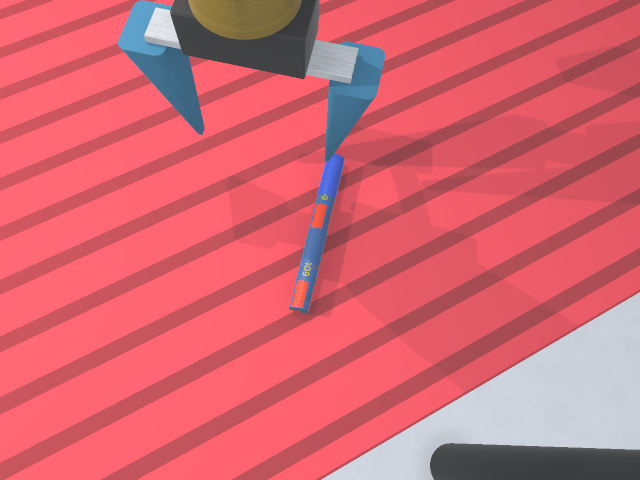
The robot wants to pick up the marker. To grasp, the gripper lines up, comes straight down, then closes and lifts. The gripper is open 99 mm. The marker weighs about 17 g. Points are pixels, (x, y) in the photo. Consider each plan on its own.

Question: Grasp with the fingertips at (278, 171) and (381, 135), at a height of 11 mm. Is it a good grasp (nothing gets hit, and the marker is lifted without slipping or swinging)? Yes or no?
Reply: No

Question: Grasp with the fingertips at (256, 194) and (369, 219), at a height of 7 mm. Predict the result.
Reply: It's held firmly, and lifts cleanly.

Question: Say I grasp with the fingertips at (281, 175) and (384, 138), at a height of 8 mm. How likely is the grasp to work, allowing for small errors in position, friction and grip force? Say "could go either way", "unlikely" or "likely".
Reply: unlikely
